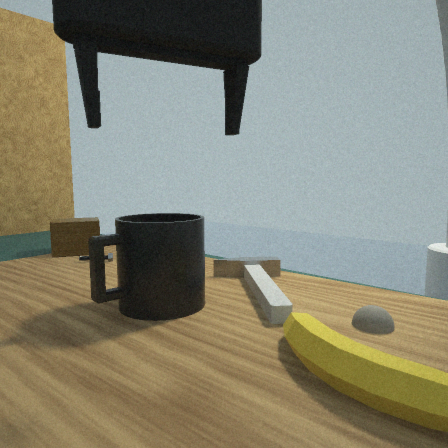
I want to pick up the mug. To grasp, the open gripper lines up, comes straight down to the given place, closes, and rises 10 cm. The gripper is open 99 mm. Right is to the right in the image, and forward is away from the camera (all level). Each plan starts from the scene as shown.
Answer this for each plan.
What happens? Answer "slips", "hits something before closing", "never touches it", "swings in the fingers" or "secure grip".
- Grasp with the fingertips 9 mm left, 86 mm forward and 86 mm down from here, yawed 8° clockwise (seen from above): hits something before closing
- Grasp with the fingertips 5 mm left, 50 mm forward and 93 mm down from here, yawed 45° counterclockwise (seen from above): hits something before closing
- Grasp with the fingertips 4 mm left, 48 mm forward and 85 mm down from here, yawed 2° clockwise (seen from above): slips
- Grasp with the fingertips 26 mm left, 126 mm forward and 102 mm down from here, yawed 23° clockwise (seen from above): slips
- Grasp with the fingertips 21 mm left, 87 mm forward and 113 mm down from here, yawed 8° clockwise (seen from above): secure grip
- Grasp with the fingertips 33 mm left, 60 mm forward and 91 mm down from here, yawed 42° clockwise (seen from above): secure grip
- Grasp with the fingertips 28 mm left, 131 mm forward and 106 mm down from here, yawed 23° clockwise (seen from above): slips
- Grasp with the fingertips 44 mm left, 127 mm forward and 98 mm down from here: slips
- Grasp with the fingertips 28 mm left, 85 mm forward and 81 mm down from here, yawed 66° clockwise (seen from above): secure grip
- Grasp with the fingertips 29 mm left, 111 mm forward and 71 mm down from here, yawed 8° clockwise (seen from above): never touches it
